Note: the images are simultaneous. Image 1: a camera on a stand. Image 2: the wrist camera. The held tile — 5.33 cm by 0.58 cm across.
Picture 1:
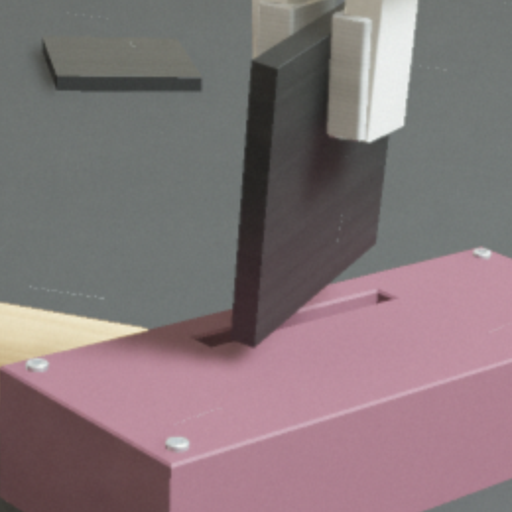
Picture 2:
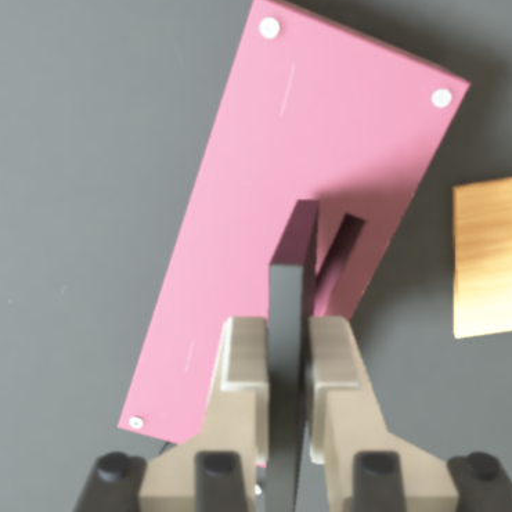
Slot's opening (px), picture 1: (298, 316)
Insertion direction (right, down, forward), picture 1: [-0.08, 0.93, 0.36]
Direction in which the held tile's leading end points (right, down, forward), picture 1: [-0.13, 0.83, 0.54]
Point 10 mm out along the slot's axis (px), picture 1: (300, 274)
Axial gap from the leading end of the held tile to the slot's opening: 9.1 mm
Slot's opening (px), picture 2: (318, 297)

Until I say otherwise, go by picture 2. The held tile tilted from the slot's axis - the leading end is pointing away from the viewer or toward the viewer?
Away

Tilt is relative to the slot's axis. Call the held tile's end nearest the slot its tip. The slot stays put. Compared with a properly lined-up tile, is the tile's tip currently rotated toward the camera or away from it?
The tip is rotated 10° away from the camera.
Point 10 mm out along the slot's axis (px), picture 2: (321, 313)
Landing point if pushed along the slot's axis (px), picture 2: (303, 279)

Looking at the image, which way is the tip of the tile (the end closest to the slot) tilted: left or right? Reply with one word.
right

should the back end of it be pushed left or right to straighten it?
right
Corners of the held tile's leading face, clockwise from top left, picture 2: (297, 198), (319, 199), (311, 379), (291, 378)

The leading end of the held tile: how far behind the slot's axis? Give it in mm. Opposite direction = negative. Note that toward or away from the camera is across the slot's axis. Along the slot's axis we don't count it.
-6.5

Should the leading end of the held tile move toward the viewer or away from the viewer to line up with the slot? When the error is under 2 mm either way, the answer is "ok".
Away
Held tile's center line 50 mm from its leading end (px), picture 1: (327, 79)

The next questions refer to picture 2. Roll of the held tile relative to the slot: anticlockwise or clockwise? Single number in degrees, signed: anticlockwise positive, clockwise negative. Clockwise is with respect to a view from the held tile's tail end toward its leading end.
20

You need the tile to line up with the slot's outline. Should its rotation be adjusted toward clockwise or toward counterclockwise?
It should be adjusted toward clockwise.
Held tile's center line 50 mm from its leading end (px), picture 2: (288, 372)
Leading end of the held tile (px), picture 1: (306, 289)
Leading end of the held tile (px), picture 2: (304, 294)

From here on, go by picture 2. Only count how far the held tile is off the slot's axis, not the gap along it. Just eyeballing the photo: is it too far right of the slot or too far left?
It's too far left.

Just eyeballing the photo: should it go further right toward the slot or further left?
It should go further right.
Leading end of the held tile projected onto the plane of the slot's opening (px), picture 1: (304, 329)

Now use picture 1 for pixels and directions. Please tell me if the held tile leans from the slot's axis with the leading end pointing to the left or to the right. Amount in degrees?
Left, 2°
